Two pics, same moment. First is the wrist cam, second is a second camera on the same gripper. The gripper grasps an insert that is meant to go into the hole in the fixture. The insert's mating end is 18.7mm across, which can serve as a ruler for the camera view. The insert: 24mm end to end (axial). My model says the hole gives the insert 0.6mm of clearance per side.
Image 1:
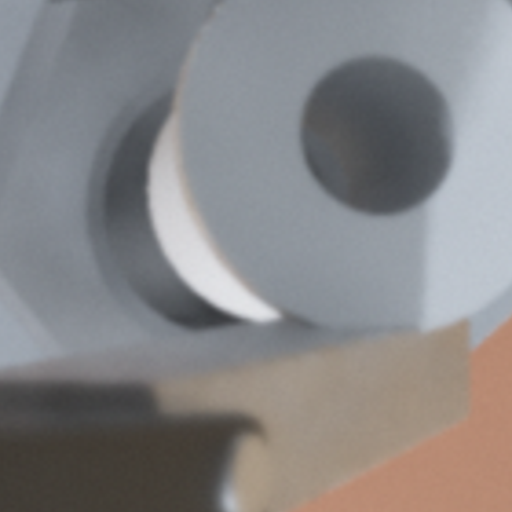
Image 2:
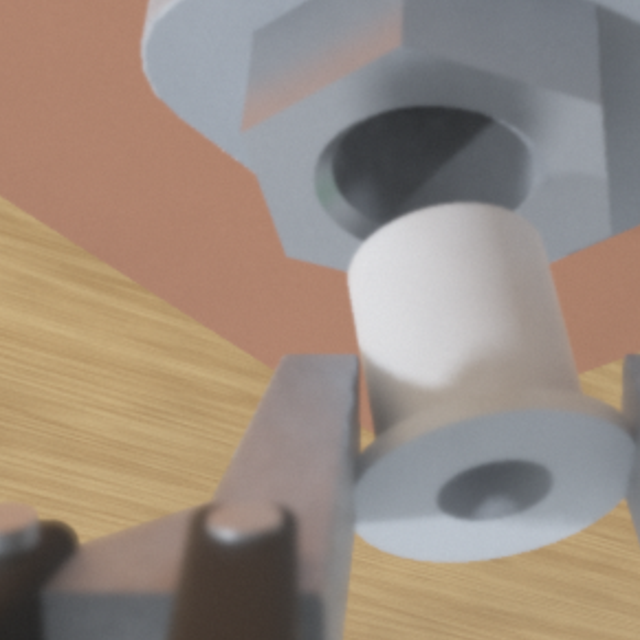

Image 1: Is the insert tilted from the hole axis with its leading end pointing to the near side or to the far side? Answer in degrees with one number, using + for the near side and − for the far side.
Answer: -4
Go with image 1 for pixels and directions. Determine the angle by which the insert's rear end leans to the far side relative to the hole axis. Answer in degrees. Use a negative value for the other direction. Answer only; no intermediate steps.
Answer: -4
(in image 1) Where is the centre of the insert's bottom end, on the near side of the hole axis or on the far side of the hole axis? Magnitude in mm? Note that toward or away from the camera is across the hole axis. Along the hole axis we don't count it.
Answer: 0.3 mm to the near side
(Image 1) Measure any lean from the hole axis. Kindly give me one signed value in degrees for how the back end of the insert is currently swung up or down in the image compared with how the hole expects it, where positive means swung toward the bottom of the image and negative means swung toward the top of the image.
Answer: -11°
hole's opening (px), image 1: (240, 206)
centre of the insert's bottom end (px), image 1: (279, 191)
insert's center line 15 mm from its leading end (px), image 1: (337, 158)
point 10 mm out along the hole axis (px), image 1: (279, 214)
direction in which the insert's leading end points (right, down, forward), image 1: [-0.37, 0.15, 0.92]
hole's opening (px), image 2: (432, 186)
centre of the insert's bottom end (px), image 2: (446, 268)
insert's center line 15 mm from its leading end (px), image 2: (475, 401)
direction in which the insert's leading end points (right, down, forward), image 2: [-0.16, -0.81, 0.57]
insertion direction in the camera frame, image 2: [0.04, -0.83, 0.55]
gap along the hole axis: 9.9 mm
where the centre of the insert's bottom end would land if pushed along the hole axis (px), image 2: (449, 186)
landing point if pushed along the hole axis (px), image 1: (240, 185)
